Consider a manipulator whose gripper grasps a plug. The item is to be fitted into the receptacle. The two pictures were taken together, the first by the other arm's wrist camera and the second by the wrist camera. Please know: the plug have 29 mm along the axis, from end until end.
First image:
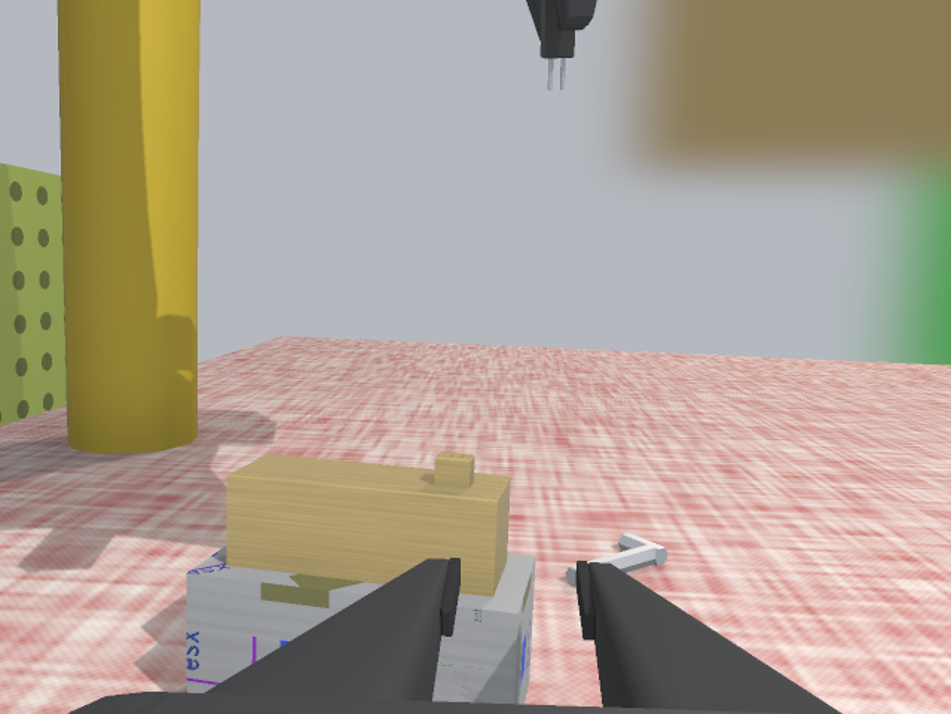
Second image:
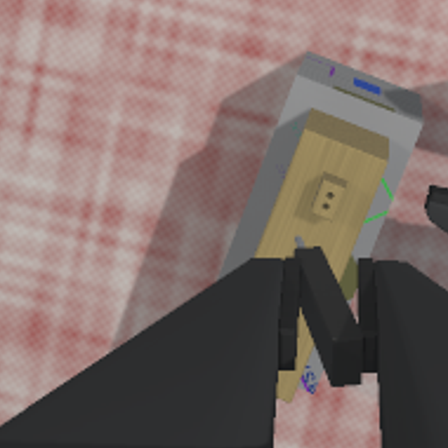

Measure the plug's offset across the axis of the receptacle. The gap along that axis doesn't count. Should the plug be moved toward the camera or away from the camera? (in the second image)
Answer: away from the camera

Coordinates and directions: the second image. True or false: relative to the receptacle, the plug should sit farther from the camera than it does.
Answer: True

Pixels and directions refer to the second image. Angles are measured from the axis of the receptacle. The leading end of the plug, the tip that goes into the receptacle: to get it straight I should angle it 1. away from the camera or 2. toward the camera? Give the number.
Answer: 1

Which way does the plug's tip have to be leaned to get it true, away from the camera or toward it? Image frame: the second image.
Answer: Away

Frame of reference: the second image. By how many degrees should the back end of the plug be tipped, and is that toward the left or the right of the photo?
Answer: 17°, toward the left.
